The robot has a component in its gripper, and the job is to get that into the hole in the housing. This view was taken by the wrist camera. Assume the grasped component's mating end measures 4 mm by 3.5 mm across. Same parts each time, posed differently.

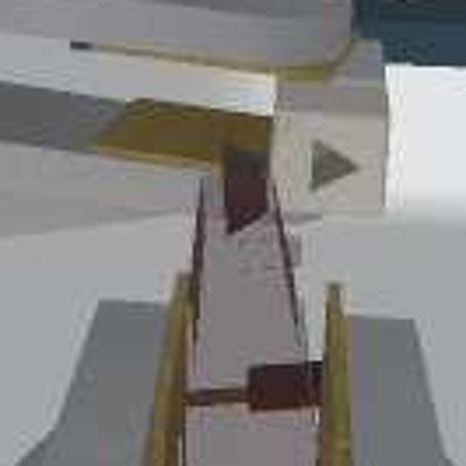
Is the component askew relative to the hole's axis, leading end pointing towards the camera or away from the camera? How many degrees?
Towards, 4.2°
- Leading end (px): (236, 158)
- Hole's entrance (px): (328, 166)
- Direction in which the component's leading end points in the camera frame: [-0.02, -0.30, 0.95]
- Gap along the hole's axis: 0 mm

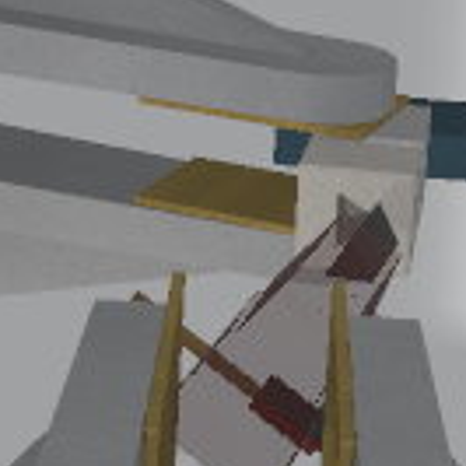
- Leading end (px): (377, 225)
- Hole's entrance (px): (353, 222)
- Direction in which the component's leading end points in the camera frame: [0.29, -0.14, 0.95]
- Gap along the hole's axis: 0 mm

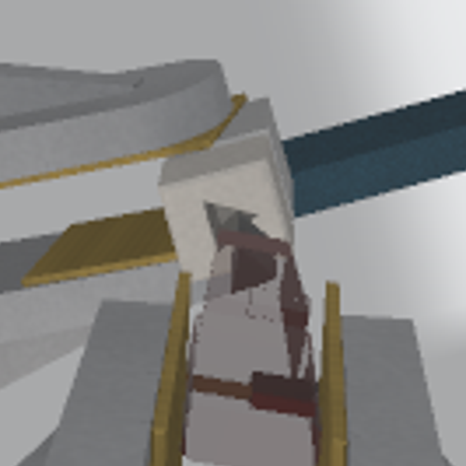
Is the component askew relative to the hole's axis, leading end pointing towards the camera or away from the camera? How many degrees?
Away, 2.6°
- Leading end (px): (248, 236)
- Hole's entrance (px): (226, 223)
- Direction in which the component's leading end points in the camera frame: [0.00, -0.11, 0.99]
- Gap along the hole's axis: 3 mm

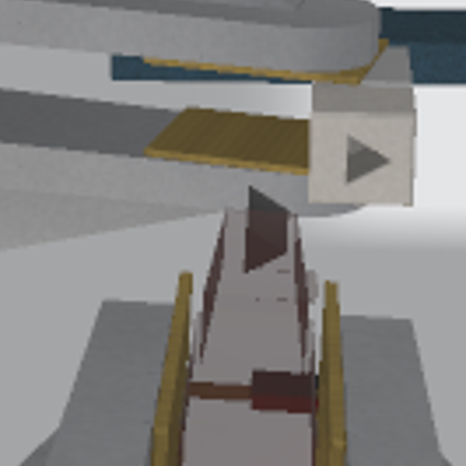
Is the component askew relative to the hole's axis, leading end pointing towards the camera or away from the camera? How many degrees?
Away, 2.2°
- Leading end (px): (261, 207)
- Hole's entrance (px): (362, 160)
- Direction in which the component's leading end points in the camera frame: [0.03, -0.18, 0.98]
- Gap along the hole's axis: 16 mm

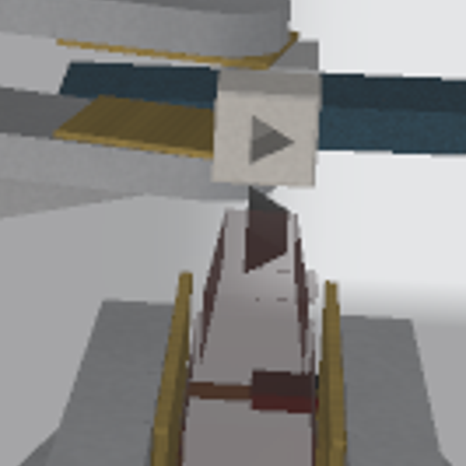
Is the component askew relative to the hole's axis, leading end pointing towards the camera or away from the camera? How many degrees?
0.0°
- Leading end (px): (261, 207)
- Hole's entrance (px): (265, 141)
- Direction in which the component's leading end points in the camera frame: [0.03, -0.18, 0.98]
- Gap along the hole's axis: 19 mm

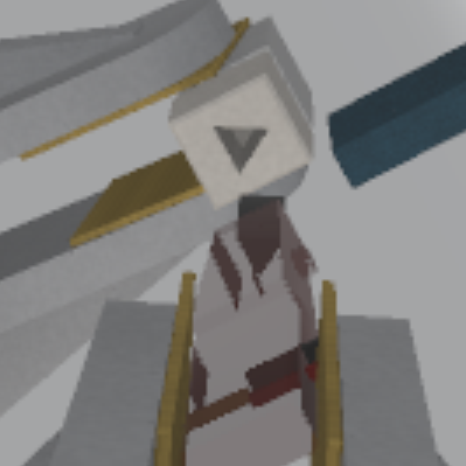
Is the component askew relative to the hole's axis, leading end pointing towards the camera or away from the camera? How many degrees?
0.0°
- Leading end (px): (262, 207)
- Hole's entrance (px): (240, 143)
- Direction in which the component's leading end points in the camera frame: [0.03, -0.18, 0.98]
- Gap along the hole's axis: 6 mm

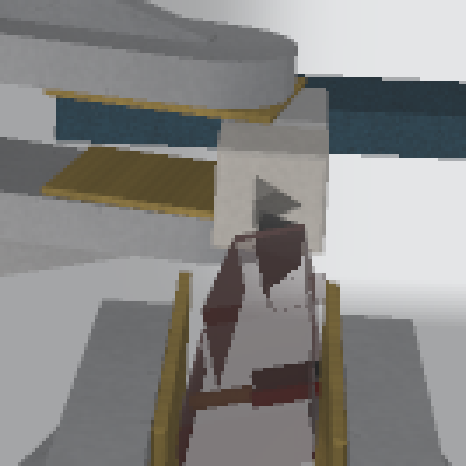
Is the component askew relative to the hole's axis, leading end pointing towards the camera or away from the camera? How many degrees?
Away, 3.1°
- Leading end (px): (279, 229)
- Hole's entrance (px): (270, 203)
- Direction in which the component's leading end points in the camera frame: [0.07, -0.12, 0.99]
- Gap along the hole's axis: 4 mm

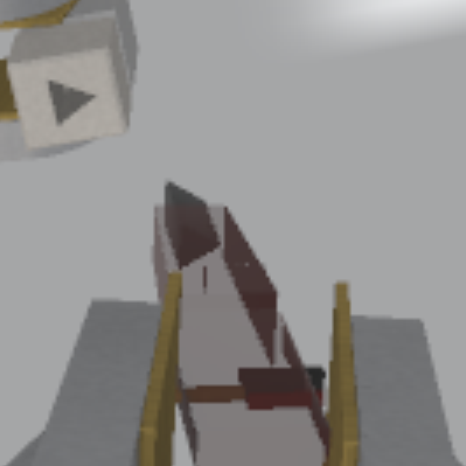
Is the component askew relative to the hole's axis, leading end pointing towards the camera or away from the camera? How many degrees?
Away, 7.8°
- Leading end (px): (177, 200)
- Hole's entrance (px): (67, 101)
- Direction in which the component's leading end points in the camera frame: [-0.16, -0.20, 0.97]
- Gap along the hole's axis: 20 mm
